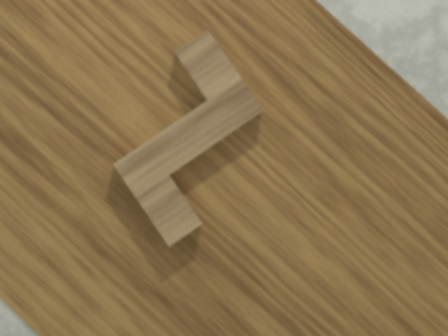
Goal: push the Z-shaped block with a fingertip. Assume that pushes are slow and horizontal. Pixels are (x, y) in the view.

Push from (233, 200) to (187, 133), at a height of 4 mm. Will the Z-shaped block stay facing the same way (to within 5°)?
Yes
